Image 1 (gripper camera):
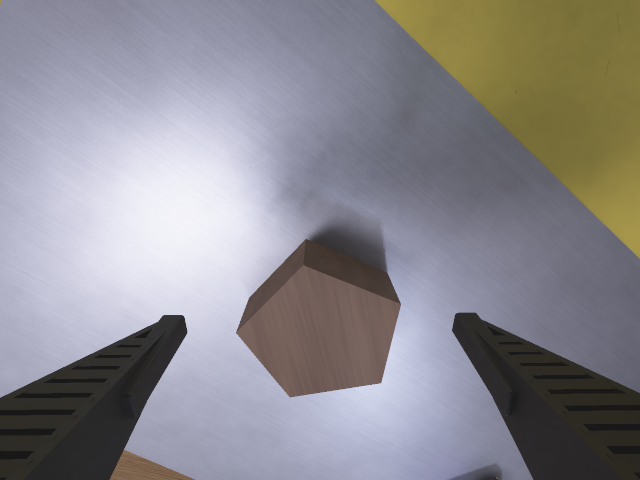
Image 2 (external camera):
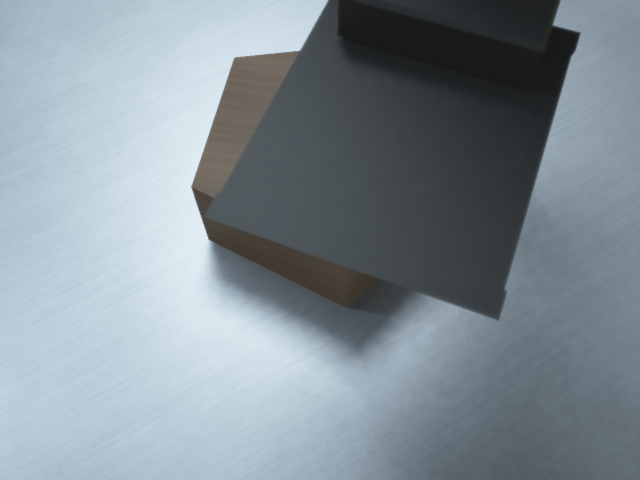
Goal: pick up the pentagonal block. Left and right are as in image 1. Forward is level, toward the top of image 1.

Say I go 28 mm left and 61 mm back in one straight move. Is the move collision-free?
Yes.
